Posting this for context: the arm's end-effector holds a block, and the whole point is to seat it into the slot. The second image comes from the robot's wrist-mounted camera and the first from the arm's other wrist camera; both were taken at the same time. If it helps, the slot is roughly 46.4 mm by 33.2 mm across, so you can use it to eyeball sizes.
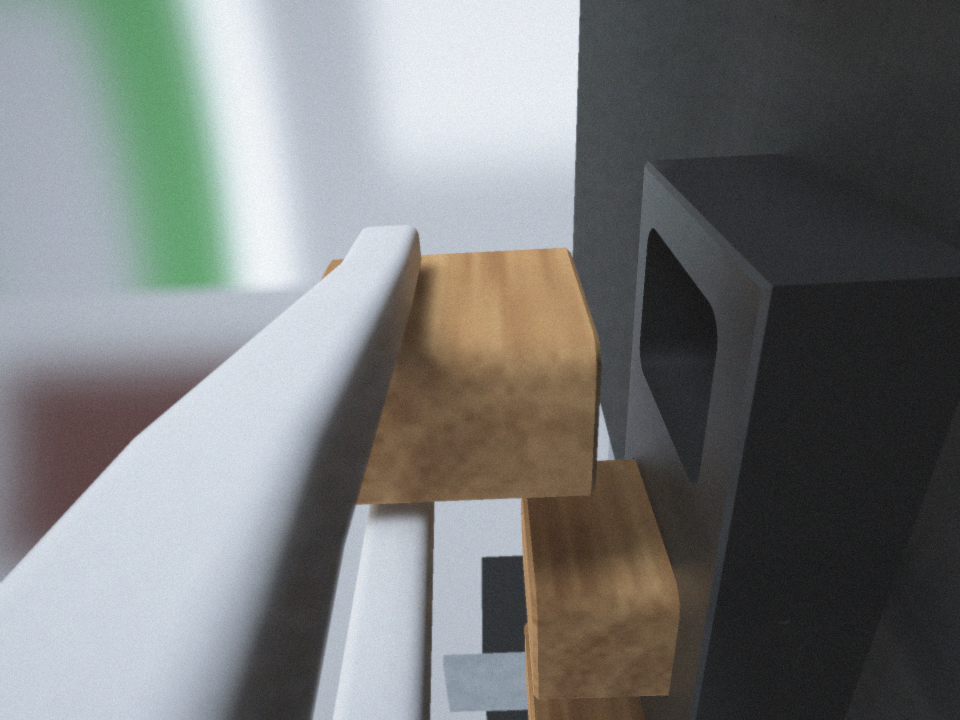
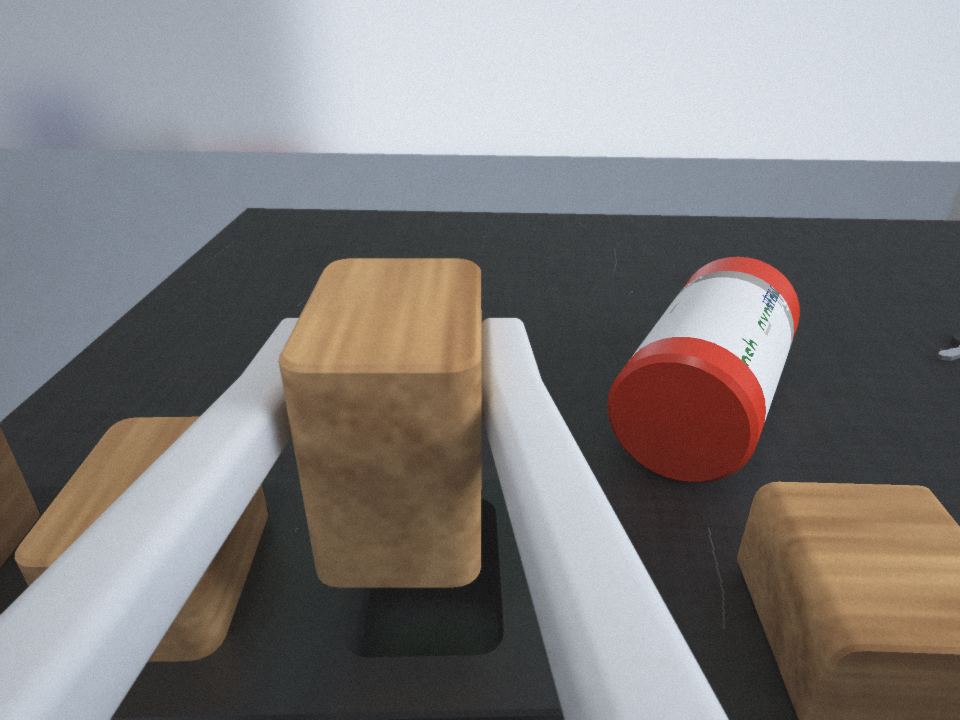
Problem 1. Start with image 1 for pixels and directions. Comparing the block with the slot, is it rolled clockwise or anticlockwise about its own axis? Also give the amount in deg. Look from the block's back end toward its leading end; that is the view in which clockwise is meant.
clockwise, 1 degree
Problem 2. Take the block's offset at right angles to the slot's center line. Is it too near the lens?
No
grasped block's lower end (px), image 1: (580,362)
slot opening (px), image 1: (670,345)
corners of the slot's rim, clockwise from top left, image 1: (648,220), (721,318), (696,497), (638,362)
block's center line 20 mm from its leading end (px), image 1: (477,366)
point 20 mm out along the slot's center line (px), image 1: (562,350)
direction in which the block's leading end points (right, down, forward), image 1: [1.00, -0.05, -0.03]
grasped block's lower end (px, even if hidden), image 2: (407,507)
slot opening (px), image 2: (427,567)
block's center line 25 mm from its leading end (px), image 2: (400,415)
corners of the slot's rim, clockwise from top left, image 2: (368,499), (495,497), (505,654), (340,657)
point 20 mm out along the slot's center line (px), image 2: (424,501)
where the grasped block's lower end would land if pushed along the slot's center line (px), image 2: (411,559)
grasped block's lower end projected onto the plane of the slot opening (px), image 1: (665,358)
